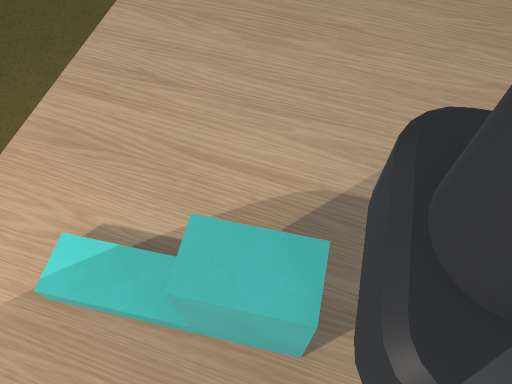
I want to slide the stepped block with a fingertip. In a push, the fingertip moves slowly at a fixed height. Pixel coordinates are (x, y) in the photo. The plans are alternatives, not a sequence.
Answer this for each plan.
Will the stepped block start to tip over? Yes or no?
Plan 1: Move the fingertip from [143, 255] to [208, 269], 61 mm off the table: No
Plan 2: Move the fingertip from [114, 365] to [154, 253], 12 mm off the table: No
